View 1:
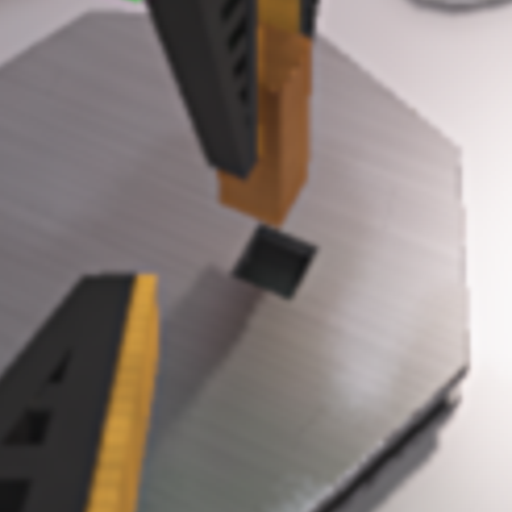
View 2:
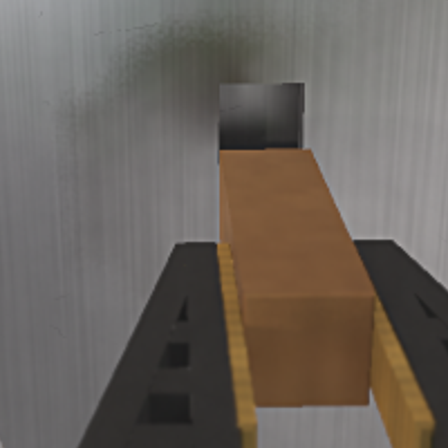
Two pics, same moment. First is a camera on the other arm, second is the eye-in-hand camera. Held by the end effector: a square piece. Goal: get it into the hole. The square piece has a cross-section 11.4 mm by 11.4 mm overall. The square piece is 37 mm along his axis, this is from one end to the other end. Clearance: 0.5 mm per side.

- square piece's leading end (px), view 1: (264, 191)
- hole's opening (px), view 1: (274, 261)
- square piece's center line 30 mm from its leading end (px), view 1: (262, 81)
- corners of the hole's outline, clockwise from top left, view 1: (259, 222), (320, 247), (291, 301), (229, 275)
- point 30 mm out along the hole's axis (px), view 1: (274, 166)
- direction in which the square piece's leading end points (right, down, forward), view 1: [0.01, 0.63, 0.78]
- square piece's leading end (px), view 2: (264, 191)
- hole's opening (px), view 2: (261, 124)
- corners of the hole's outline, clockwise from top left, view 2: (219, 84), (305, 83), (302, 163), (218, 164)
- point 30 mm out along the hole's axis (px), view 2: (287, 206)
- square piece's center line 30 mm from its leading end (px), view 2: (297, 312)
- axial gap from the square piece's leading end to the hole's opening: 19 mm
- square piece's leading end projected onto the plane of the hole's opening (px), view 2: (250, 141)
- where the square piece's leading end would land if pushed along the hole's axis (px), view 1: (265, 249)
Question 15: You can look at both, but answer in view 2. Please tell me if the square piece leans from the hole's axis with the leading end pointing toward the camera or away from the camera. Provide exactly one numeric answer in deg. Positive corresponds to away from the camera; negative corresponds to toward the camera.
0
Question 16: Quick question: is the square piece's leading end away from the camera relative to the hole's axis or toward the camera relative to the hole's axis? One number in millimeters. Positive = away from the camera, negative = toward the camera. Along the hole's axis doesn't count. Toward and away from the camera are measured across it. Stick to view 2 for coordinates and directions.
2
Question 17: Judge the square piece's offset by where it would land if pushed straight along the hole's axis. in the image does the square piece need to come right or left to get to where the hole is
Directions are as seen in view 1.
right
